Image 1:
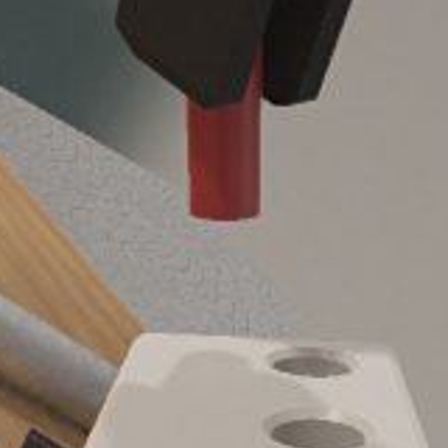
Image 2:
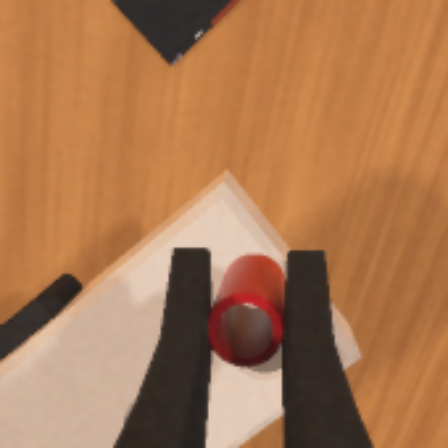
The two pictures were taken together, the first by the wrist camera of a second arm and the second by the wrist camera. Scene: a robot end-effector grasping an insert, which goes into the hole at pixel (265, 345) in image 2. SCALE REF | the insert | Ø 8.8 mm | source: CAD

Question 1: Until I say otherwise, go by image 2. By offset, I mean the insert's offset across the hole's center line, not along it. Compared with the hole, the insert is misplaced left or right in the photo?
Left
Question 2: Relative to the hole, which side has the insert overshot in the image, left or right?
Left
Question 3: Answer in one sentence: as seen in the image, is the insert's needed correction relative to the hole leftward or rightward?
Its needed correction is rightward.
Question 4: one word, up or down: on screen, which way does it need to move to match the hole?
down
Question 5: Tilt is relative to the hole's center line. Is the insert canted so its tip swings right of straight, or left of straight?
Right
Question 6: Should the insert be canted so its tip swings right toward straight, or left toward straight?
Left
